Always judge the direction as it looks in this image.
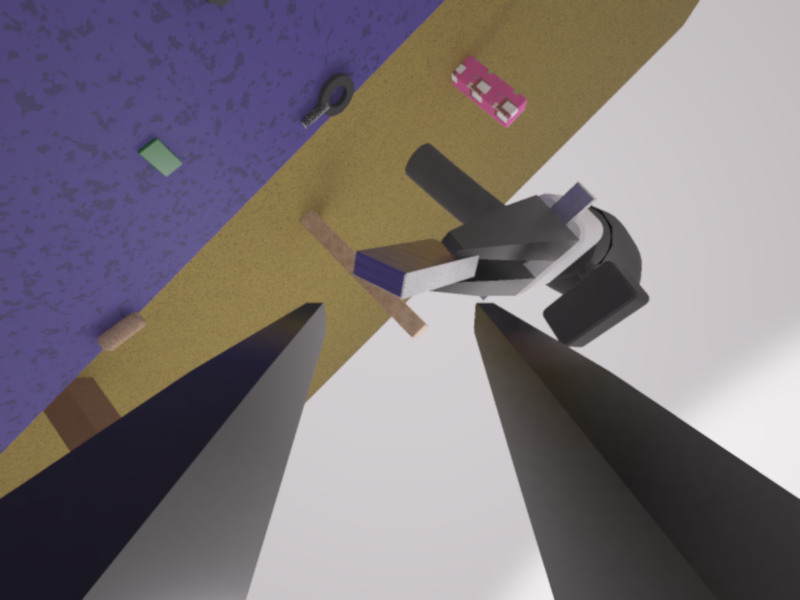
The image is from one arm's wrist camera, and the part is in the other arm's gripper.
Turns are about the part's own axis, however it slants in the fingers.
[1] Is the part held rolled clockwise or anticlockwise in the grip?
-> Anticlockwise
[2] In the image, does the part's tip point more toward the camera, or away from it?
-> Toward
